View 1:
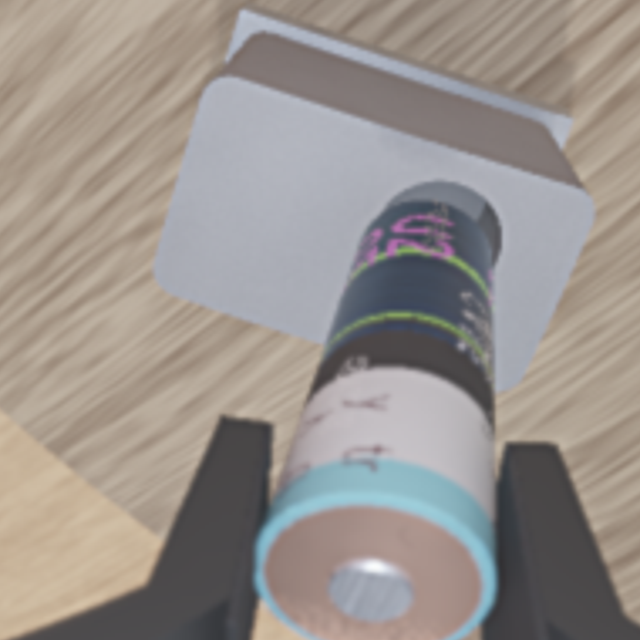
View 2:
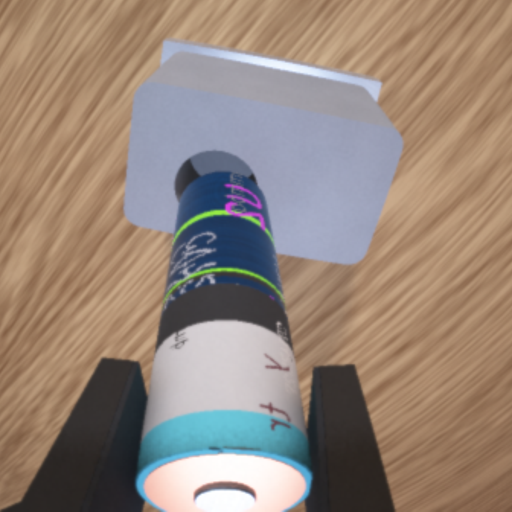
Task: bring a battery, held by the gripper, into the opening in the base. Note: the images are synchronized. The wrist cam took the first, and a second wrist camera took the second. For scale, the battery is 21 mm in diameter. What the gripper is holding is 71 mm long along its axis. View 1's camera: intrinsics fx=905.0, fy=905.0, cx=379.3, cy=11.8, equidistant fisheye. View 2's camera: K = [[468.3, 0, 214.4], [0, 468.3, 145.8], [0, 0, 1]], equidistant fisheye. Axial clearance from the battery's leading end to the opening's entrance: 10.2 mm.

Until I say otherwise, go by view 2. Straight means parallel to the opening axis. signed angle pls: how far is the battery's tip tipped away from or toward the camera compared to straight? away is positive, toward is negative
+1.7°

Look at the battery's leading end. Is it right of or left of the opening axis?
Right

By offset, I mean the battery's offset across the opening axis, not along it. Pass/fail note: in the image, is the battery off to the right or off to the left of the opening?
Off to the right

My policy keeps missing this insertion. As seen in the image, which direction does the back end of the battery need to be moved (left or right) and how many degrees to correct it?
Left, 5.4 degrees

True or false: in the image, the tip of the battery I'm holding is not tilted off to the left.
False

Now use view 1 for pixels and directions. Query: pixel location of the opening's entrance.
(437, 241)

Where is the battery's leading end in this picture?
(424, 262)

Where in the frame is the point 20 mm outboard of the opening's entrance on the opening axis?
(444, 295)

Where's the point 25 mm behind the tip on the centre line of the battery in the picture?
(412, 340)

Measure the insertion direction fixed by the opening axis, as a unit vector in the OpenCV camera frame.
[0.01, -0.15, 0.99]

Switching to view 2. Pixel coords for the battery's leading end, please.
(222, 211)

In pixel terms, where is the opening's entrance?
(215, 189)

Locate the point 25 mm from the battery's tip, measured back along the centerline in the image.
(223, 274)

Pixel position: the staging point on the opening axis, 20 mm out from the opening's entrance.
(206, 230)

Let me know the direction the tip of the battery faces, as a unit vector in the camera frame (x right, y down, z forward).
[0.01, -0.36, 0.93]

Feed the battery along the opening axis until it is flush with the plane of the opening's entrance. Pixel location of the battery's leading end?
(226, 191)

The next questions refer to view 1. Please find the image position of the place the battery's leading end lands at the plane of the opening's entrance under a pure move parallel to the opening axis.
(421, 236)
